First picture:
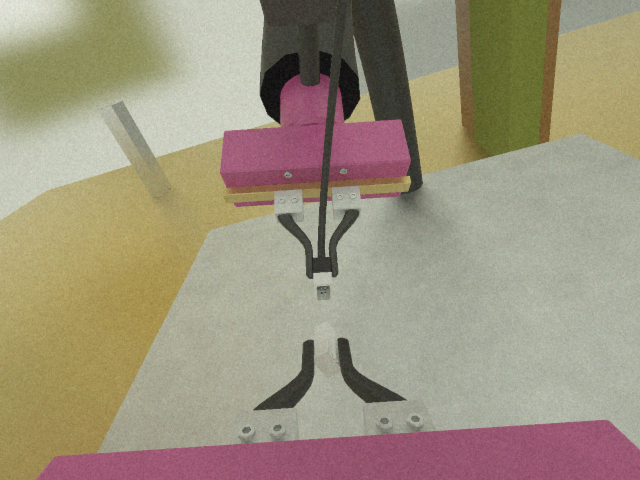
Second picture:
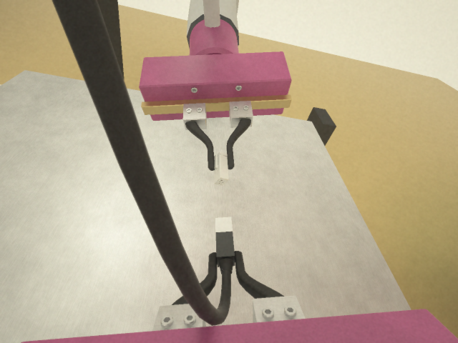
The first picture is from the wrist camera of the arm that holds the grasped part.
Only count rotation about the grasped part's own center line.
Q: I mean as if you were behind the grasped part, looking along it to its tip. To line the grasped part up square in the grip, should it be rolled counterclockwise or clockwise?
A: clockwise

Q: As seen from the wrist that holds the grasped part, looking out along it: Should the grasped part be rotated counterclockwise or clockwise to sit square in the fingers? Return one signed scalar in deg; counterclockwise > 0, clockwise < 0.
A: -30.8
